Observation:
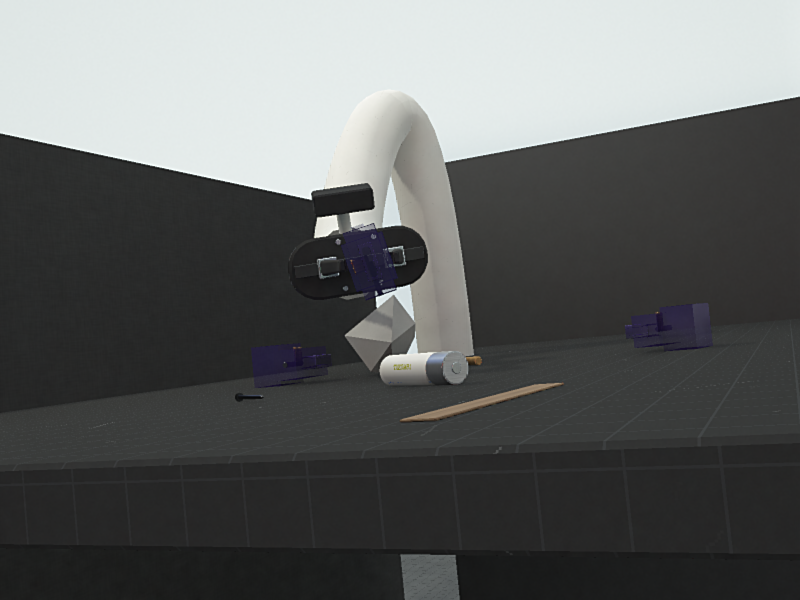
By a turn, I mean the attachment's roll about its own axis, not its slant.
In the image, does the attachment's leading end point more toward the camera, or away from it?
toward
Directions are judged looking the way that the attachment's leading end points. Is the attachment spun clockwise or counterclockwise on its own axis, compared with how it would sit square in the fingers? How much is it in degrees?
10° clockwise
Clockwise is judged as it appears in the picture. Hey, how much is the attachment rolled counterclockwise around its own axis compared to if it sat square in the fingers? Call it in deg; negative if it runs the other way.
10
